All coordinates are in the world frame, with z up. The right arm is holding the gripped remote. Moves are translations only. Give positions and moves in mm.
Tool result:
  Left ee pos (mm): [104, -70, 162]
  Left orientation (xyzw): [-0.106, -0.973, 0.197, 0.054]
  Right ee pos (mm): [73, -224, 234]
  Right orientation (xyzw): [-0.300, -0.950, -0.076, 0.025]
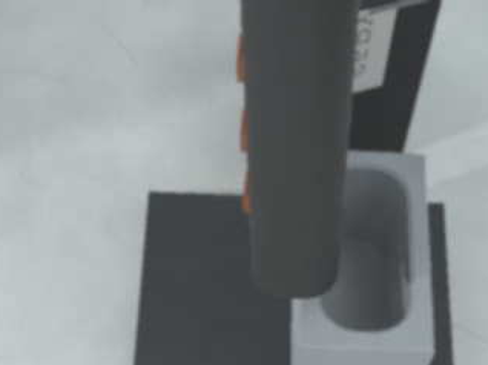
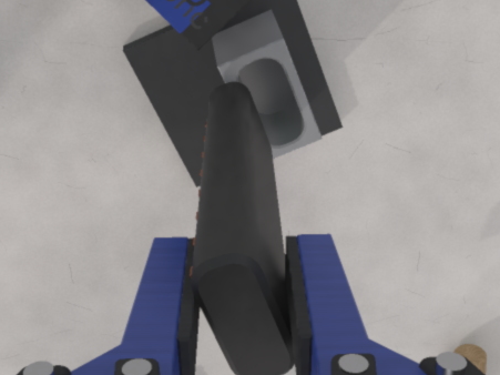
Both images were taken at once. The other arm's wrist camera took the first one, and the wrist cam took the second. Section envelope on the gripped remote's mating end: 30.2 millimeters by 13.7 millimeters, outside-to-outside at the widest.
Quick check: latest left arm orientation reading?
[-0.106, -0.973, 0.197, 0.054]
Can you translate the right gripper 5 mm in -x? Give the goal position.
[68, -224, 234]
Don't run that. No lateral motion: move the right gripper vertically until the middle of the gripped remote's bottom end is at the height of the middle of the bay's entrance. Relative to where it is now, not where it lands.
[0, 0, -4]
